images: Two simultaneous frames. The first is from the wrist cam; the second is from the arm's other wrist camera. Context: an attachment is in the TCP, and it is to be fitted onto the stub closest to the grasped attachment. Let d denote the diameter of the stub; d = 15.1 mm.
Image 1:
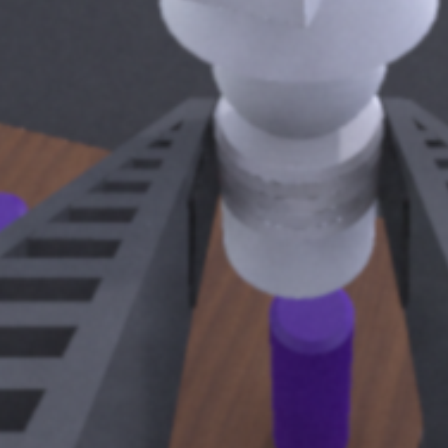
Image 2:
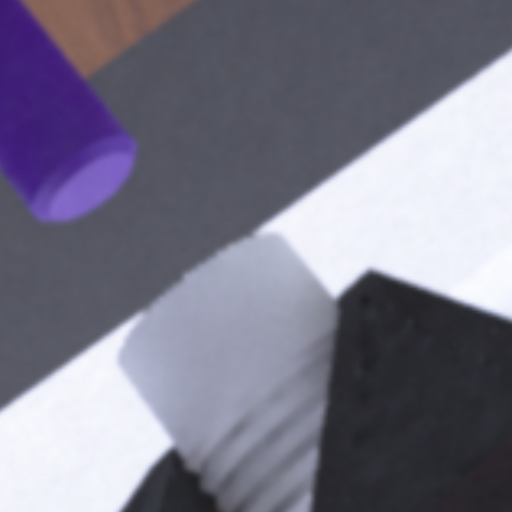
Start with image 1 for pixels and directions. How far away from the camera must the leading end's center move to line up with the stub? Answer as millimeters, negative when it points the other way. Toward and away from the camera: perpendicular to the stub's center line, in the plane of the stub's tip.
0

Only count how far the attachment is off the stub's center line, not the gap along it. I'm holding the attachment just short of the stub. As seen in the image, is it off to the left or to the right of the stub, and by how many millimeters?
To the left, 2 mm

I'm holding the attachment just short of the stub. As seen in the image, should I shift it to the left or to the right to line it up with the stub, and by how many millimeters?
To the right, 2 mm
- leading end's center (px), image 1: (298, 233)
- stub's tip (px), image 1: (311, 309)
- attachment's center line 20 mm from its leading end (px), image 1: (298, 147)
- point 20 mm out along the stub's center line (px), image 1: (311, 234)
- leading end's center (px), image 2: (201, 299)
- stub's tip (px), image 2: (91, 186)
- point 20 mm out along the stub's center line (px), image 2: (187, 311)
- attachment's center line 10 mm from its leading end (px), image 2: (253, 366)
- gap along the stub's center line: 20 mm
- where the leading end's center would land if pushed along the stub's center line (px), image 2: (104, 175)
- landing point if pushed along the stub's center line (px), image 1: (299, 308)

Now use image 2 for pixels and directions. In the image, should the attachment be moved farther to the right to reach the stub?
No

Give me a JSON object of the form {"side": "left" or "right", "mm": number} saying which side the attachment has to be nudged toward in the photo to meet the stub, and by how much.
{"side": "left", "mm": 2}
